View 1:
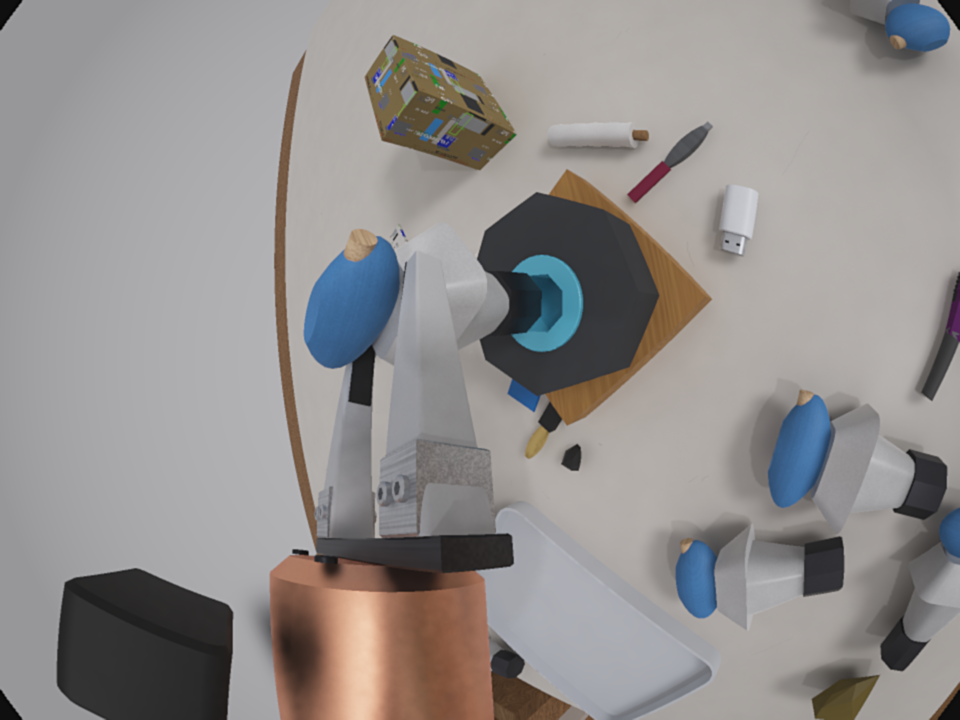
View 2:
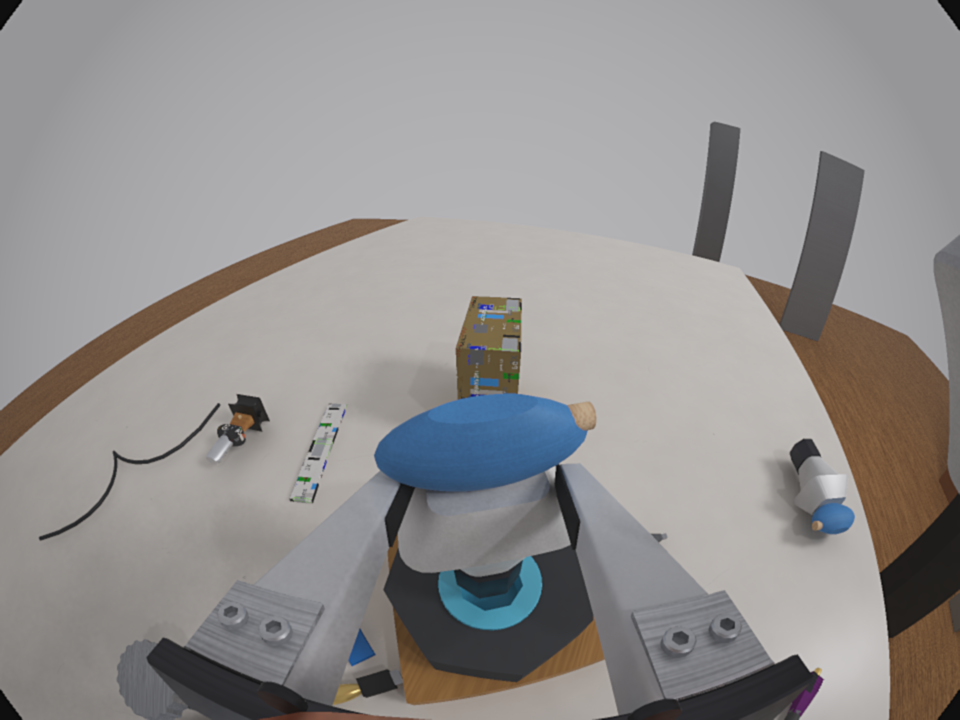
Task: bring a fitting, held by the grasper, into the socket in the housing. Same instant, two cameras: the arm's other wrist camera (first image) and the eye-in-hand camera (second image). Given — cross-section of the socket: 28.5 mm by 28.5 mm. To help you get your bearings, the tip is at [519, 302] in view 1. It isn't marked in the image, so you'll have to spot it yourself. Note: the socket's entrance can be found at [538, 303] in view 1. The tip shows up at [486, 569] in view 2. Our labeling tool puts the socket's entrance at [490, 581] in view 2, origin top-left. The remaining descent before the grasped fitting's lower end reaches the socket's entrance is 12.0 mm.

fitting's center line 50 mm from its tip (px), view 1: [435, 305]
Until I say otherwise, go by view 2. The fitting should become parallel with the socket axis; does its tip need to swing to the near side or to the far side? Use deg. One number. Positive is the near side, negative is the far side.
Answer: +2
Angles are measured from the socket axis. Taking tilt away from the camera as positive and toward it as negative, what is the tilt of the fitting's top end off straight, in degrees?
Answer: -2°
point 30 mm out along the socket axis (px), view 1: [497, 301]
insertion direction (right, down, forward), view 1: [0.71, -0.10, 0.70]
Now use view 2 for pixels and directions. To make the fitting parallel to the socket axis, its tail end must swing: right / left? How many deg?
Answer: right, 1 deg
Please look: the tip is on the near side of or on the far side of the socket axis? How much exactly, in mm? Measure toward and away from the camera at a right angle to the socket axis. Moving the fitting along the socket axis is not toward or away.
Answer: far side, 1.3 mm
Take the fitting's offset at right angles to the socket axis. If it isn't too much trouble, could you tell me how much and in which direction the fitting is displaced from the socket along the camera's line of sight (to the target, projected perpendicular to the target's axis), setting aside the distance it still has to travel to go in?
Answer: 1.3 mm away from the camera
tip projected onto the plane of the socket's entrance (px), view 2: [485, 579]
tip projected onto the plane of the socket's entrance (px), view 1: [534, 303]
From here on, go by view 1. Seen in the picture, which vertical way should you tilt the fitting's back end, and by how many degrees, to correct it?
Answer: Up, 2°
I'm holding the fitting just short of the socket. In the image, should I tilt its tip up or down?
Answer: Down
